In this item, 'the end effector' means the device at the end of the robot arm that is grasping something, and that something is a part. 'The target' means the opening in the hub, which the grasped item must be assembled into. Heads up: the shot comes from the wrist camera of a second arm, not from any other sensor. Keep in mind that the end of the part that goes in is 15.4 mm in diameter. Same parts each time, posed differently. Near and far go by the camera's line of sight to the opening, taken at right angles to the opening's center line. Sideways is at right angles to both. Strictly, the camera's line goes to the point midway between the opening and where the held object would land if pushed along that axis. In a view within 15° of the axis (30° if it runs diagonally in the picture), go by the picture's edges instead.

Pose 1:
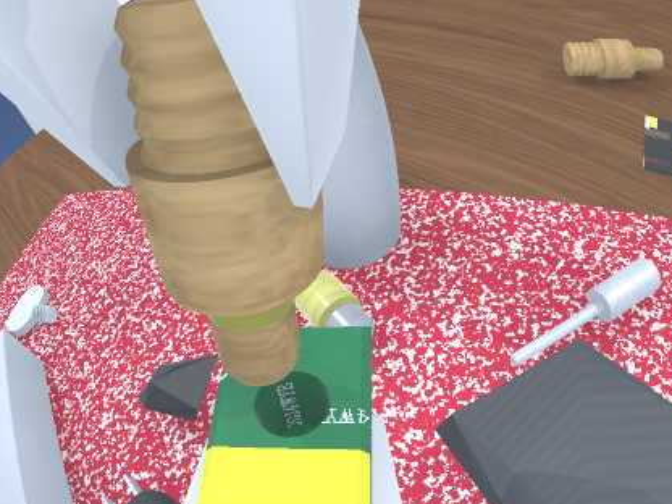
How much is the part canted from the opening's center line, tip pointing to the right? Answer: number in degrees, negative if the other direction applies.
-4
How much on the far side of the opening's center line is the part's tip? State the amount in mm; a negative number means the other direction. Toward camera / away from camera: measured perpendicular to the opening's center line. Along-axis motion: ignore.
5.0
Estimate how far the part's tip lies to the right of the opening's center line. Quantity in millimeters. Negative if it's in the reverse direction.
-3.3
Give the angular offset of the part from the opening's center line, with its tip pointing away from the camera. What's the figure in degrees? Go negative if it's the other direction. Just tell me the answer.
-6
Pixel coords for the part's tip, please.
[261, 360]
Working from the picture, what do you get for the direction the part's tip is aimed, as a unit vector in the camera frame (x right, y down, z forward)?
[0.00, 0.68, 0.73]

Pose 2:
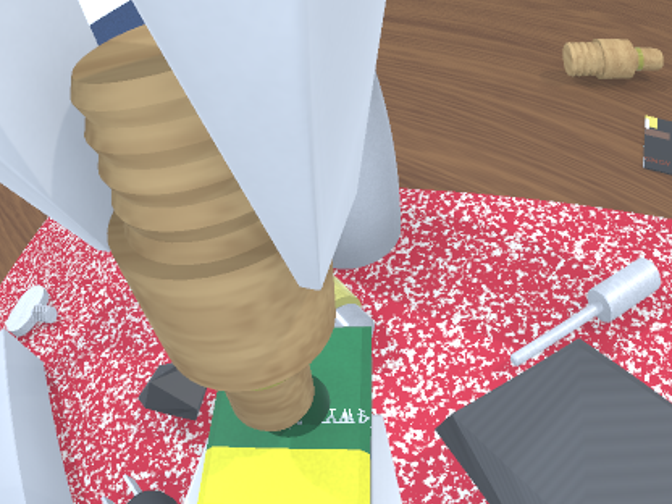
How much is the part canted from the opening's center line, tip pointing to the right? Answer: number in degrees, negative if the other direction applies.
0
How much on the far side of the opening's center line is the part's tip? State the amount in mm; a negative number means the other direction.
-3.4
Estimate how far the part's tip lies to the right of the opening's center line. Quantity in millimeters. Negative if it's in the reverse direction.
-3.1
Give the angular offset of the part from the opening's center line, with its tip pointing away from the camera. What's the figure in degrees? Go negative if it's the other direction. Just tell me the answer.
-1
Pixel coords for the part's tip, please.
[274, 400]
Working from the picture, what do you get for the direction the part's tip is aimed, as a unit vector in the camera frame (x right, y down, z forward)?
[0.03, 0.59, 0.81]

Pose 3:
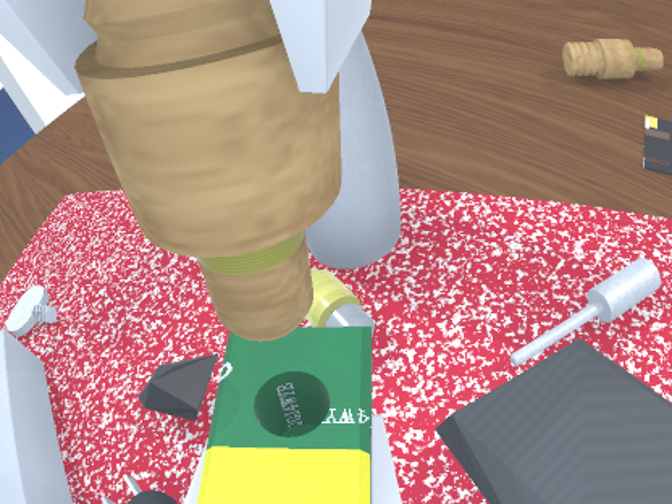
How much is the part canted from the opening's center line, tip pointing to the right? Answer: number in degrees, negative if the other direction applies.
0
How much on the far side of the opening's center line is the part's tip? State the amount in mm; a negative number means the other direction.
0.0
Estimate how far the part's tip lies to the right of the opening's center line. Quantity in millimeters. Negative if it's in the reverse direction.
0.0
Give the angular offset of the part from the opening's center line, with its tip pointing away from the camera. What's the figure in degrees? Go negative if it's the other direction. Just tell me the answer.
0
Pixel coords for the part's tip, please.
[266, 308]
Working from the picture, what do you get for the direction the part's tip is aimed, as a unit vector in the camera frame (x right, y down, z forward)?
[0.03, 0.58, 0.81]

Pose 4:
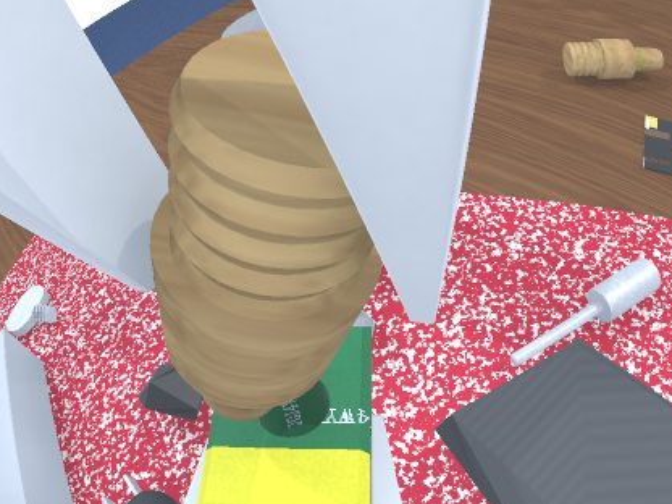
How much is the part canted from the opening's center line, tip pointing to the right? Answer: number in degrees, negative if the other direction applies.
-13
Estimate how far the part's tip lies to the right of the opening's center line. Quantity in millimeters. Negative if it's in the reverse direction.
-8.7
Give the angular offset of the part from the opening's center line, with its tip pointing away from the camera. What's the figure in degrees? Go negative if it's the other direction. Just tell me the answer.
15
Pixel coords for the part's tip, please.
[239, 387]
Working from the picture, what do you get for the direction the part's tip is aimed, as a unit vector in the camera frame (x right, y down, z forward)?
[-0.28, 0.44, 0.86]

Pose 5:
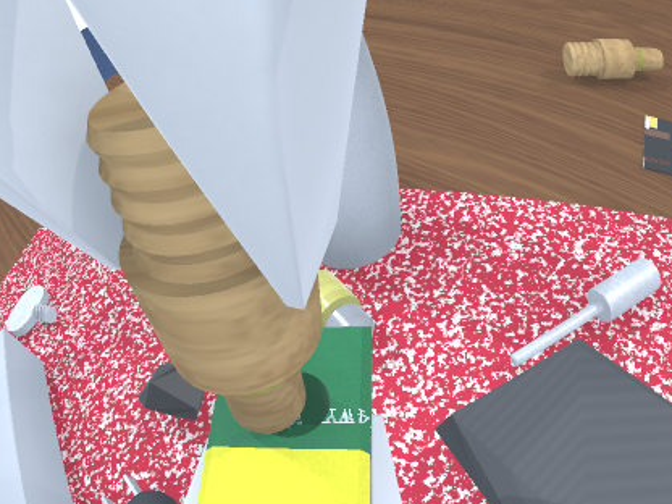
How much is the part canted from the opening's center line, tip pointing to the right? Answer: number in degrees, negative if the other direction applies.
0
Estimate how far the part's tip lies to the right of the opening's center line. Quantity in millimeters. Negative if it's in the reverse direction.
-4.4
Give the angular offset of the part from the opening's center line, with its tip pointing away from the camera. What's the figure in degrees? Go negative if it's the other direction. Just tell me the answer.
-2
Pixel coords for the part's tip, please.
[269, 405]
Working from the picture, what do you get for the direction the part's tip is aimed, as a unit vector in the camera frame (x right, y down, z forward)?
[0.04, 0.61, 0.79]

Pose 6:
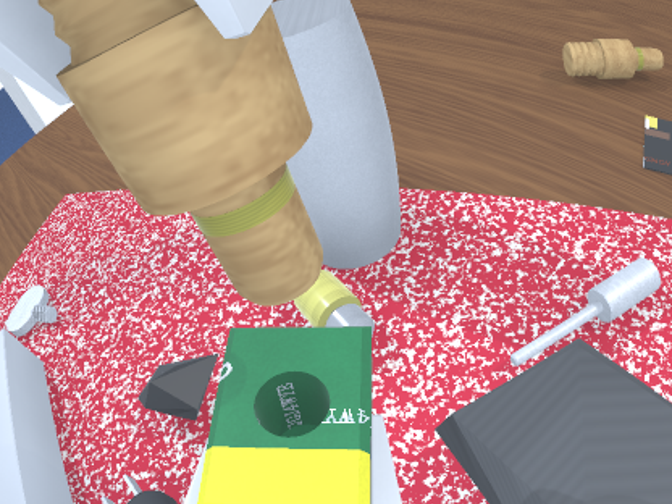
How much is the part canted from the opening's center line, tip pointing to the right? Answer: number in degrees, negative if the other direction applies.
13
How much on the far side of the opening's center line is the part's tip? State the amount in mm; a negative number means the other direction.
5.3
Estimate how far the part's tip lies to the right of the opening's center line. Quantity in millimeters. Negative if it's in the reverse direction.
3.7
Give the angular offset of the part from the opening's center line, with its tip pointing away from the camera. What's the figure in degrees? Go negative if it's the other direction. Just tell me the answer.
-8
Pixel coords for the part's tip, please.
[283, 277]
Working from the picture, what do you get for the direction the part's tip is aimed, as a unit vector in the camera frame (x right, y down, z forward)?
[0.28, 0.62, 0.74]
